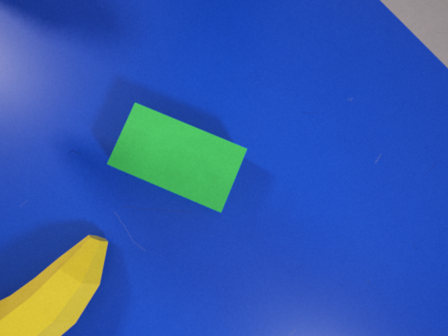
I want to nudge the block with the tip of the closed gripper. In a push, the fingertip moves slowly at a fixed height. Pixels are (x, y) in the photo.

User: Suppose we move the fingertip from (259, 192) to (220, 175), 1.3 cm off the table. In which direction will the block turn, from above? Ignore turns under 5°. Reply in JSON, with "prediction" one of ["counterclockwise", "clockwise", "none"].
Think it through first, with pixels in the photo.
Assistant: In the photo, it goes mostly left.
The center of mass is at (178, 159).
The push's line passes through the center of mass.
Pushing left, through the center of mass, slides it with almost no turn.
Answer: {"prediction": "none"}
